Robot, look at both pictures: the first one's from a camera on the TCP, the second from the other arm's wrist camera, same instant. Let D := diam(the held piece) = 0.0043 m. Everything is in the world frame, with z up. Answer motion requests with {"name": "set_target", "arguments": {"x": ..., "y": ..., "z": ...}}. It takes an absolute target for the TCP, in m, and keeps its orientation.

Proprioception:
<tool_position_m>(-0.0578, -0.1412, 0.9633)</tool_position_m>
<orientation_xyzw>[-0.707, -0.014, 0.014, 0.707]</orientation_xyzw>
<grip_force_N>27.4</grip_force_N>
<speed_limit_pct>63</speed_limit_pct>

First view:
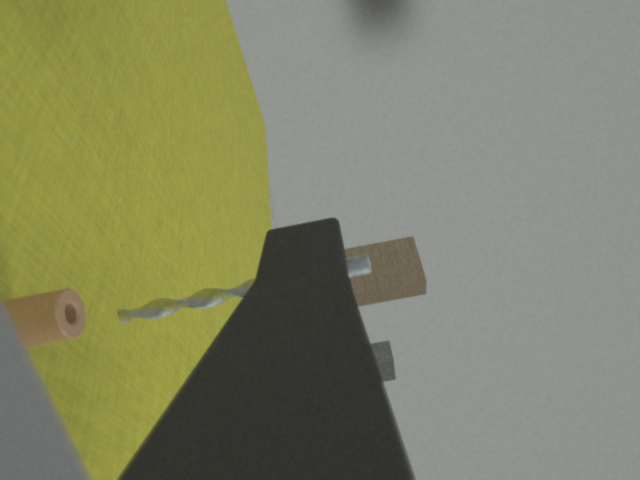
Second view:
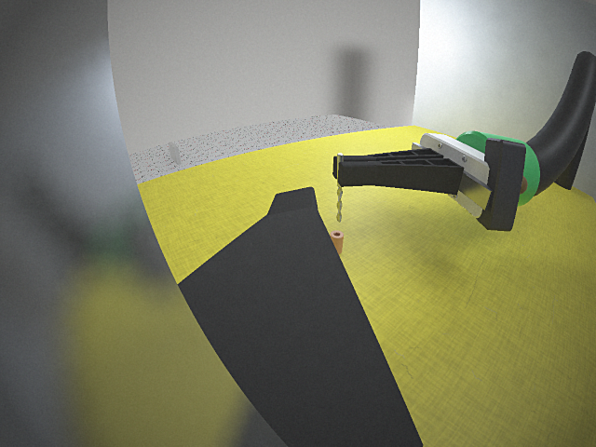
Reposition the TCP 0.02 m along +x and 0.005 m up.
{"name": "set_target", "arguments": {"x": -0.0378, "y": -0.1412, "z": 0.9683}}
